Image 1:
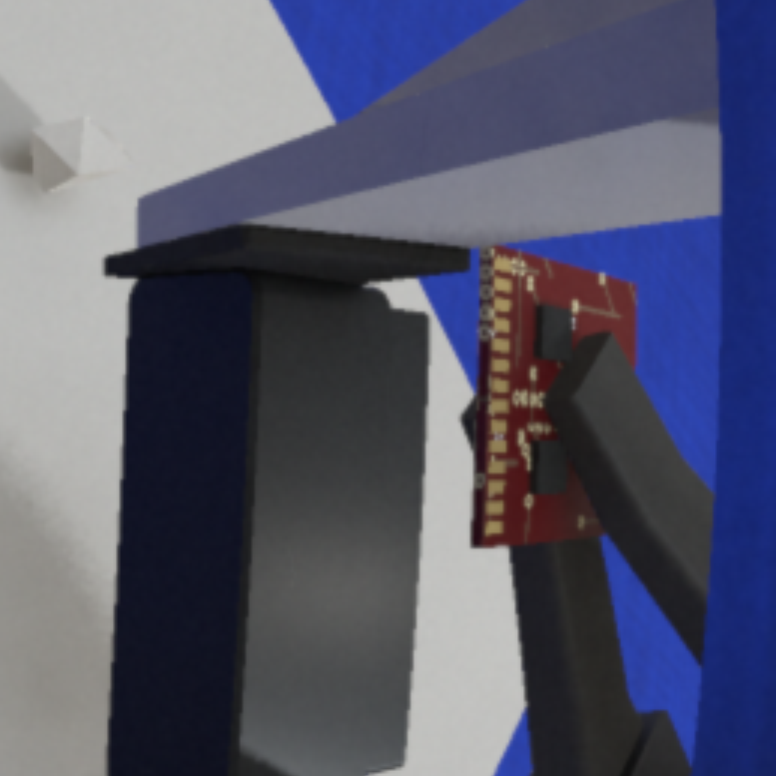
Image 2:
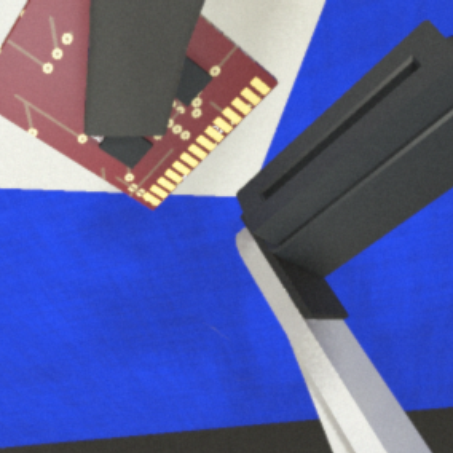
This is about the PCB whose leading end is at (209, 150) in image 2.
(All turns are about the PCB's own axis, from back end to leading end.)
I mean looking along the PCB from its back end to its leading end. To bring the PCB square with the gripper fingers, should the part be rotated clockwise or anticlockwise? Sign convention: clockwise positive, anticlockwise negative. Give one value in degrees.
+11
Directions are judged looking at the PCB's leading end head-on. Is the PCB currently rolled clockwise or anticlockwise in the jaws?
clockwise
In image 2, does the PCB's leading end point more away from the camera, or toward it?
away
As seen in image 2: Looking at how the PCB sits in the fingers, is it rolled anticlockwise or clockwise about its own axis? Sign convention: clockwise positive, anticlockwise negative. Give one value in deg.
-11
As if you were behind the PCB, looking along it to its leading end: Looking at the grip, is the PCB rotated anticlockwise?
yes
